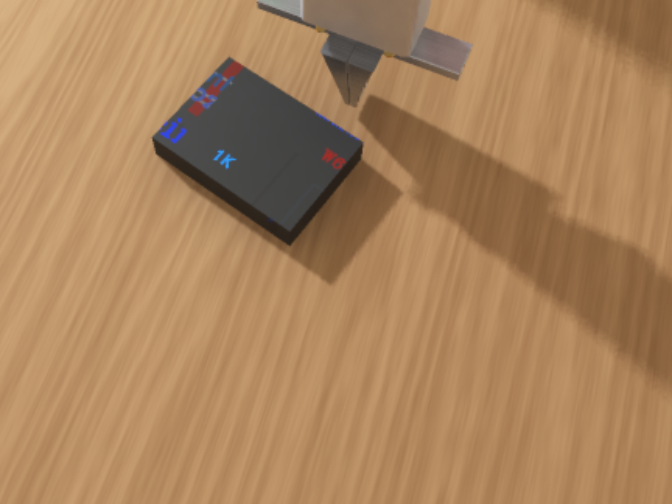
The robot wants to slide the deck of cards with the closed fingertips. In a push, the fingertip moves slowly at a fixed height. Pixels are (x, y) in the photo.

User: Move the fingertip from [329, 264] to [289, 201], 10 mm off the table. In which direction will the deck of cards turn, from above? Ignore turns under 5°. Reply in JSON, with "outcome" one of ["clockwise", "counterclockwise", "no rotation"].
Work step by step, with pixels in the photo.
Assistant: In the photo, it goes mostly up.
The center of mass is at [258, 148].
The push's line passes through the center of mass.
Pushing up, through the center of mass, slides it with almost no turn.
Answer: {"outcome": "no rotation"}
